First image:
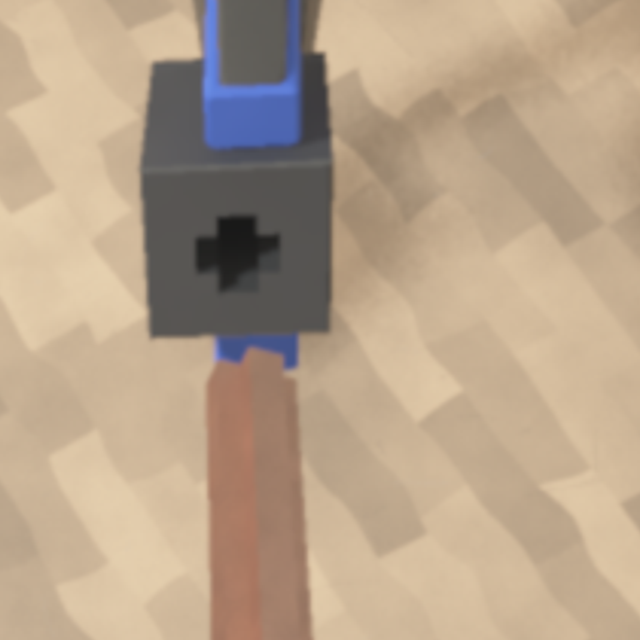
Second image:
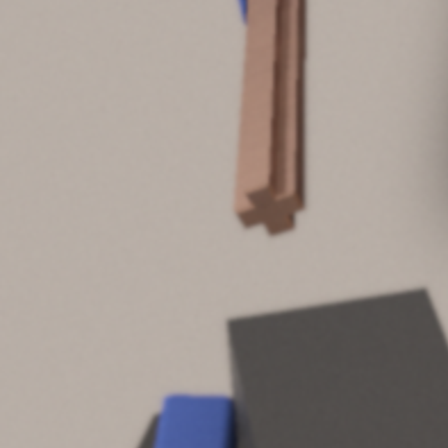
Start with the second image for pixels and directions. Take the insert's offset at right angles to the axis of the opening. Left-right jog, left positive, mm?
-1 mm

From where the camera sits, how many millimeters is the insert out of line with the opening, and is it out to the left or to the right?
1 mm, to the left

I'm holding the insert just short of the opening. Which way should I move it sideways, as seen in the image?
Right.

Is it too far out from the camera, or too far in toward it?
Too far out from the camera, 1 mm.

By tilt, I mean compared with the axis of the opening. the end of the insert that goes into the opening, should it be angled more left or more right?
right

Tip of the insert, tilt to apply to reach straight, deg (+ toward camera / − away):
-4°
